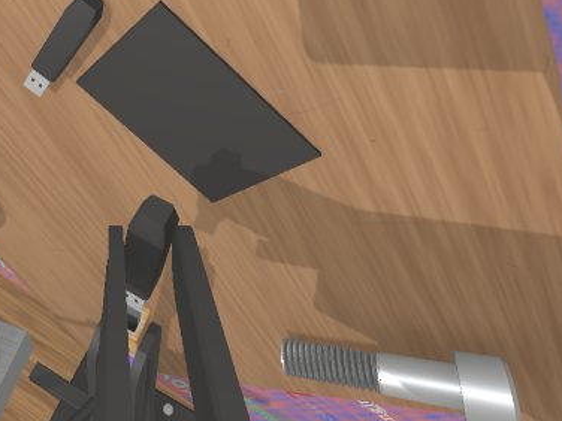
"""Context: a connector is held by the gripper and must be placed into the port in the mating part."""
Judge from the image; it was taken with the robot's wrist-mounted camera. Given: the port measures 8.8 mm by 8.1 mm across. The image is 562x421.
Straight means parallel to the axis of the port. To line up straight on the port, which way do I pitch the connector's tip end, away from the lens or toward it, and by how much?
Toward the lens, 2°

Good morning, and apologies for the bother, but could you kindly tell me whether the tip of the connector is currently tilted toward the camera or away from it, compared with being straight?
Away

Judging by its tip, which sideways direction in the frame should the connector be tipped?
Right
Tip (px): (134, 296)
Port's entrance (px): (128, 315)
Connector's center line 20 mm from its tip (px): (142, 265)
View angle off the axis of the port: 25°
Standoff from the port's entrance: 1.54 cm
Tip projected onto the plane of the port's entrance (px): (133, 318)
